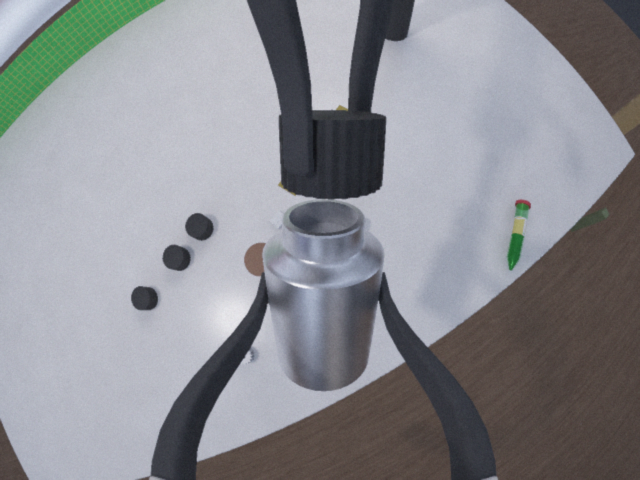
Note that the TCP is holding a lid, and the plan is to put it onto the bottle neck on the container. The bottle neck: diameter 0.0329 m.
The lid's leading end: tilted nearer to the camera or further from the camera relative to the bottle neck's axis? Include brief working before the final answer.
If it were straight, the lid would be seen about 69° from end-on
It's seen about 72° from end-on
Its tail end leans 72 - 69 = 3° further from the camera, so its leading end points nearer to the camera
Final answer: nearer
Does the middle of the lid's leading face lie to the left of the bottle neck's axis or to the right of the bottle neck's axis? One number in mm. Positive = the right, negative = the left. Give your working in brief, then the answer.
Leading end at [331, 181], bottle neck at [323, 215]
Gap along the axis ≈ 12.3 mm
Pushed straight on, it lands at [331, 209]
Its miss has a component of 7.9 px to the right
Scale that way ≈ 2.51 px/mm
Offset = 7.9 / 2.51 = 3.1 mm
Final answer: 3.1
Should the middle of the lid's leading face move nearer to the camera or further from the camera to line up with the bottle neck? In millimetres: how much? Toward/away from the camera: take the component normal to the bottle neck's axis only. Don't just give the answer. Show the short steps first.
Leading end at [331, 181], bottle neck at [323, 215]
Gap along the axis ≈ 12.3 mm
Pushed straight on, it lands at [331, 209]
Its miss has a component of 5.9 px further from the camera
Scale that way ≈ 1.11 px/mm
Offset = 5.9 / 1.11 = 5.3 mm
Final answer: 5.3 mm nearer
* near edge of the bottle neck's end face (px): [322, 236]
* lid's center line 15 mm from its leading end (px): [332, 143]
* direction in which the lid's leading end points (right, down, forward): [0.00, 0.88, 0.48]
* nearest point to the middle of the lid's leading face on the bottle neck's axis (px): [323, 186]
